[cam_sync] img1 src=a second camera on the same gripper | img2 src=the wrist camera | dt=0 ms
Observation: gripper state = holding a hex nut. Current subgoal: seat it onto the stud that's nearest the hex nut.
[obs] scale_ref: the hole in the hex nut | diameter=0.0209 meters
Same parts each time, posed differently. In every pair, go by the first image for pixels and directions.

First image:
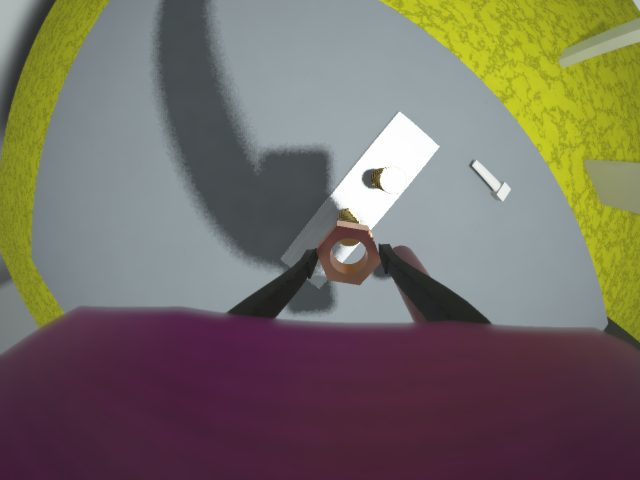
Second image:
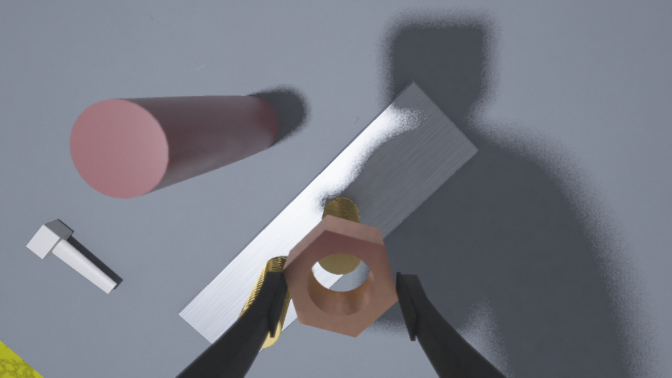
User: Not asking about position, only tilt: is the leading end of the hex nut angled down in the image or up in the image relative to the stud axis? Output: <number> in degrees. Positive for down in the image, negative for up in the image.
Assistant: +1

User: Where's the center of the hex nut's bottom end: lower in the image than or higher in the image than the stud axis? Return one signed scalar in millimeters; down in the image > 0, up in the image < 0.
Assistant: +3.8

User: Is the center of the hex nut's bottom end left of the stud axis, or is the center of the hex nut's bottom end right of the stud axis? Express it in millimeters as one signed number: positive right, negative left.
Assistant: -0.5

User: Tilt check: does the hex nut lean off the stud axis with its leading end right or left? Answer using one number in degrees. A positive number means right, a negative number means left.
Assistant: 0

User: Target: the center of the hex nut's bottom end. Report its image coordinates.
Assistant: (348, 248)

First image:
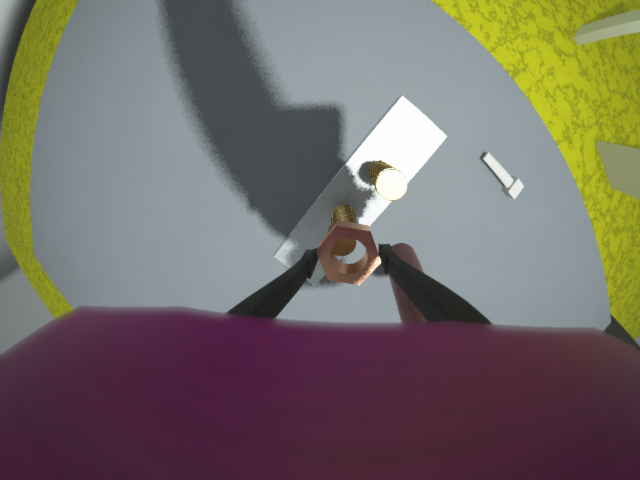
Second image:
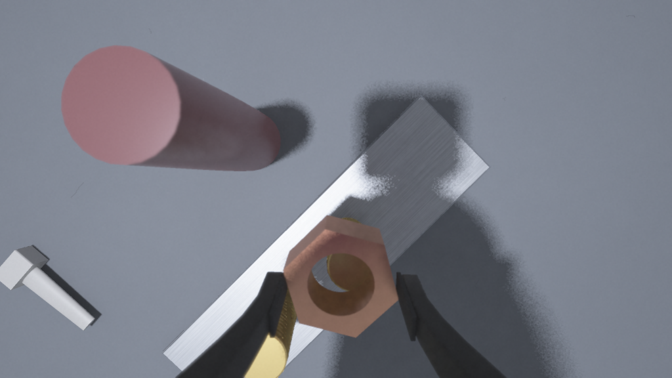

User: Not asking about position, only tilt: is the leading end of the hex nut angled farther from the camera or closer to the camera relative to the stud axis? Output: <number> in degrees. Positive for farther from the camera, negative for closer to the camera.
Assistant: +8

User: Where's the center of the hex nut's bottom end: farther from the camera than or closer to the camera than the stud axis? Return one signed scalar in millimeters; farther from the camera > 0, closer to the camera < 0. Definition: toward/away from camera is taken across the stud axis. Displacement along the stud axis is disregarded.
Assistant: +0.9

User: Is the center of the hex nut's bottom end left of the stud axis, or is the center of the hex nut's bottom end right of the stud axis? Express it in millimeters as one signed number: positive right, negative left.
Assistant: +5.2

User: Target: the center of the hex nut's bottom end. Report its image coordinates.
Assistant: (348, 247)

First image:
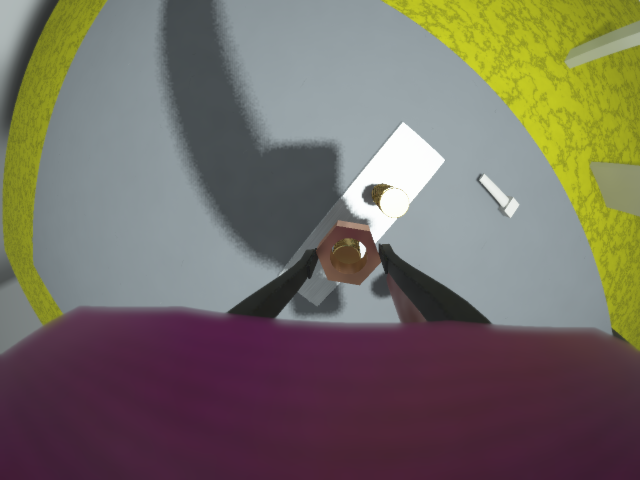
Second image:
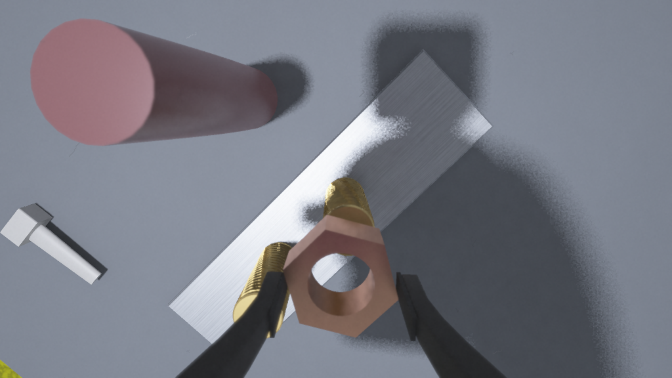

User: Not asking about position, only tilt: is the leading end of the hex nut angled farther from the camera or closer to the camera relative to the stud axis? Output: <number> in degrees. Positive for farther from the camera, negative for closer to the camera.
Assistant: +1

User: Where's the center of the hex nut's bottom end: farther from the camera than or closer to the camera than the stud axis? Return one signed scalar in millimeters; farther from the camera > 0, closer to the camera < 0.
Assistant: -10.1

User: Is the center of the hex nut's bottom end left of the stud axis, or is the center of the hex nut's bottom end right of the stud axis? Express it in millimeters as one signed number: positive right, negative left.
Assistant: +1.4

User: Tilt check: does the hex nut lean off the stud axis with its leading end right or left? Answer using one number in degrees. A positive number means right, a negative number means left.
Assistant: 0

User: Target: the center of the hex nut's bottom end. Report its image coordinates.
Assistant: (348, 247)
